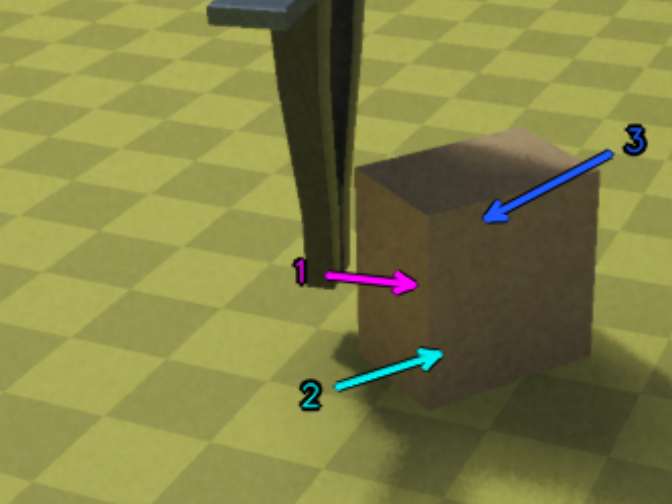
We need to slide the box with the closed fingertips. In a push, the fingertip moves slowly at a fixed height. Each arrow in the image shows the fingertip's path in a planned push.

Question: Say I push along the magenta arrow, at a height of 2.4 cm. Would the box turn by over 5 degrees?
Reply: Yes
